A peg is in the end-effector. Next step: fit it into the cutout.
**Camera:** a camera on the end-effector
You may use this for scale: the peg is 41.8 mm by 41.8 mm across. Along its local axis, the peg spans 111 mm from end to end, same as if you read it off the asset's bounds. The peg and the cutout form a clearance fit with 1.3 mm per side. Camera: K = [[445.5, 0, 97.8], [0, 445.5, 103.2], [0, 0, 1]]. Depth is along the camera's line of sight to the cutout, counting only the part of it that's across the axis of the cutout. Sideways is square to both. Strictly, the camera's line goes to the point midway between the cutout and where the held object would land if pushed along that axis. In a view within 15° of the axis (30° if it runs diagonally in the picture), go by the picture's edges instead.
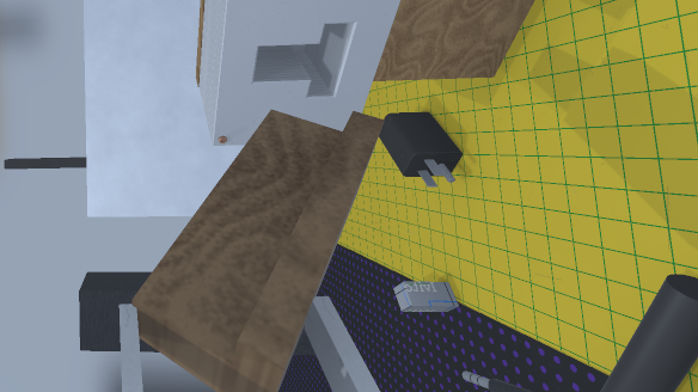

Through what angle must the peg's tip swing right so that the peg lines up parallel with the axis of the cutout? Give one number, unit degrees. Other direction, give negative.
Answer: -28

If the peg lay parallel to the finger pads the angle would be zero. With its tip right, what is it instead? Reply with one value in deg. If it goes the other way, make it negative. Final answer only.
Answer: 37

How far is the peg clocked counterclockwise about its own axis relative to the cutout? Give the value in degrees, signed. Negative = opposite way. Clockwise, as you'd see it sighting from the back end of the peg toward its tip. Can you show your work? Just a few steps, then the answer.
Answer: Across its tip, its midline runs from [268, 126] to [369, 160]
Matched to the cutout, that would run from [268, 126] to [369, 160]
So it's rolled about 0°
Answer: 0

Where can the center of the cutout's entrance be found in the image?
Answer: [299, 64]

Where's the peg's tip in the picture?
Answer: [315, 142]

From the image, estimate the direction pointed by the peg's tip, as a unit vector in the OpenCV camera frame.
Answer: [0.61, -0.49, 0.62]

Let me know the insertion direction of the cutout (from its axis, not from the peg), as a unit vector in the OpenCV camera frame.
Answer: [0.05, -0.60, 0.80]

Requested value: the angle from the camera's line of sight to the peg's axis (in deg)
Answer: 38°

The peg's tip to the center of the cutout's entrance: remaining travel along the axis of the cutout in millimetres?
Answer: 55.9 mm

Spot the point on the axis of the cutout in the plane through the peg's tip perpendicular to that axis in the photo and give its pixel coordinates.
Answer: [340, 133]

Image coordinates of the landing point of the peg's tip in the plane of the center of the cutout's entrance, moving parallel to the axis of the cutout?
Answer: [280, 72]

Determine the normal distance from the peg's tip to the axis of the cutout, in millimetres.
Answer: 10.2 mm
